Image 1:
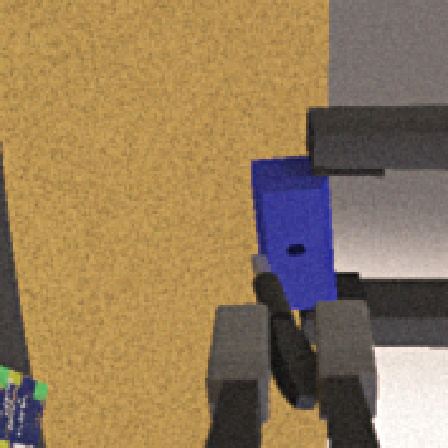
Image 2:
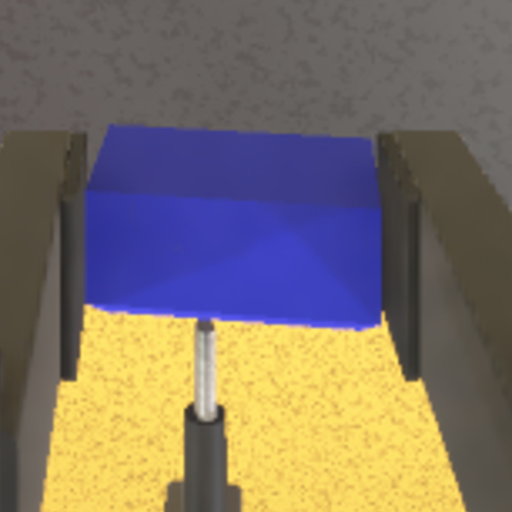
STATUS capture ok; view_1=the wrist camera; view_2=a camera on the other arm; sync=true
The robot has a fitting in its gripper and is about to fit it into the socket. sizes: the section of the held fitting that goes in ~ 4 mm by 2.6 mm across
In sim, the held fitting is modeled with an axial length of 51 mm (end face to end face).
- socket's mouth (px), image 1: (296, 250)
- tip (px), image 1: (258, 259)
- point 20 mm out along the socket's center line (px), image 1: (302, 293)
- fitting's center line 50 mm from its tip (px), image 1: (304, 397)
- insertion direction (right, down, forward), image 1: [-0.11, -0.48, 0.87]
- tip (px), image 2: (205, 325)
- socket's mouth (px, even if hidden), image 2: (233, 288)
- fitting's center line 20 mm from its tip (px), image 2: (205, 485)
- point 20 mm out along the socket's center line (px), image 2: (233, 444)
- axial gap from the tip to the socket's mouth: 10.6 mm
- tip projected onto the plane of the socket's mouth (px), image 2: (205, 247)
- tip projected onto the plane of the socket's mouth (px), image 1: (257, 237)
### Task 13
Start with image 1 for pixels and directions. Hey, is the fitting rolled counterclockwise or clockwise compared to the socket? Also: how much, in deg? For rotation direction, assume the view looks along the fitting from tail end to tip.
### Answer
Can't tell exactly from this view: somewhere between 30° clockwise and 5° counterclockwise. I'd look again from closer, or from another side.
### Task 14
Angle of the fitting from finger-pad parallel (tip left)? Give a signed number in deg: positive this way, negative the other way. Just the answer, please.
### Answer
11
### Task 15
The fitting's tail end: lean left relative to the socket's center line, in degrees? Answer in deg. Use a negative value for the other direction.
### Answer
-8
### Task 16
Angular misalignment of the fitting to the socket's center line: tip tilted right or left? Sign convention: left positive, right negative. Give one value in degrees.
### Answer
8
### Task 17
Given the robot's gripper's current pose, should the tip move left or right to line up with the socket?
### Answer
right
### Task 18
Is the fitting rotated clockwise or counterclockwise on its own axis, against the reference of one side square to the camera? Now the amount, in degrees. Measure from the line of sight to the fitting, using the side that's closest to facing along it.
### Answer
Hard to tell from this view: somewhere between 46° clockwise and 6° clockwise. A closer look or another angle would help.
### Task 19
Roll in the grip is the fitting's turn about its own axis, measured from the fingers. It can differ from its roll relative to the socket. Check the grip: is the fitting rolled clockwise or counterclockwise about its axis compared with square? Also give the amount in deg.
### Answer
Unclear from this view: somewhere between 26° clockwise and 9° counterclockwise. I'd look again from closer, or from another side.
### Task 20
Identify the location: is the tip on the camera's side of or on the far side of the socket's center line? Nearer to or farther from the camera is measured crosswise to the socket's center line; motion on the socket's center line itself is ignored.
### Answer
camera's side
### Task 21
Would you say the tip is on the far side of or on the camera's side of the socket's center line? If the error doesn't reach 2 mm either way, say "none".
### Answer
camera's side
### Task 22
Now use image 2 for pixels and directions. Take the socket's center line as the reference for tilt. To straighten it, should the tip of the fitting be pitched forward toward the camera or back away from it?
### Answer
The tip should be pitched forward toward the camera.
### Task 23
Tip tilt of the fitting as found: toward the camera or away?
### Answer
As found, the tip is tilted 8° away from the camera.
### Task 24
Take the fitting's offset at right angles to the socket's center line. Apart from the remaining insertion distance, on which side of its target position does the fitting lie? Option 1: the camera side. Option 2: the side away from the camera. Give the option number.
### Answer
2
